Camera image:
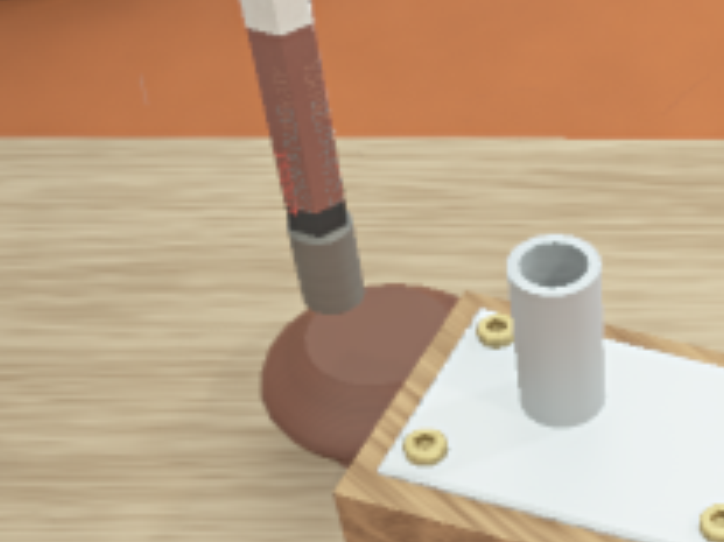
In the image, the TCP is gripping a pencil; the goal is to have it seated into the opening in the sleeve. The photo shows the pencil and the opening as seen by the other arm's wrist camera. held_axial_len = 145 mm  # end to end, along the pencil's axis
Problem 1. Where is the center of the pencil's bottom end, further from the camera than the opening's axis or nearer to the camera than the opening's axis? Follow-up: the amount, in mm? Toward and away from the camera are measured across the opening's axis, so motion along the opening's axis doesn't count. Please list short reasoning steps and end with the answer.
Leading end at (334, 298), opening at (553, 264)
Gap along the axis ≈ 1.1 mm
Pushed straight in, it lands at (335, 304)
Its miss has a component of 15.8 px nearer to the camera
Scale that way ≈ 4.72 px/mm
Offset = 15.8 / 4.72 = 3.3 mm
Final answer: nearer, 3.3 mm
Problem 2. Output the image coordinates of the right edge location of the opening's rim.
(588, 260)
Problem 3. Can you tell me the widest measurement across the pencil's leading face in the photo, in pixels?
48 px
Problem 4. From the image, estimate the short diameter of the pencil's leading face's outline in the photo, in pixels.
32 px
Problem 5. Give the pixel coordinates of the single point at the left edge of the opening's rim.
(518, 268)
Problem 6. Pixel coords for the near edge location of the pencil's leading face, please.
(335, 314)
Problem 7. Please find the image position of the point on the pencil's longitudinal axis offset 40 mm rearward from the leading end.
(285, 47)
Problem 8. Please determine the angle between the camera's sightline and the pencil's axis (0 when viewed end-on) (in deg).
47°
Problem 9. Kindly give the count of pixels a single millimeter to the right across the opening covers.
7.1
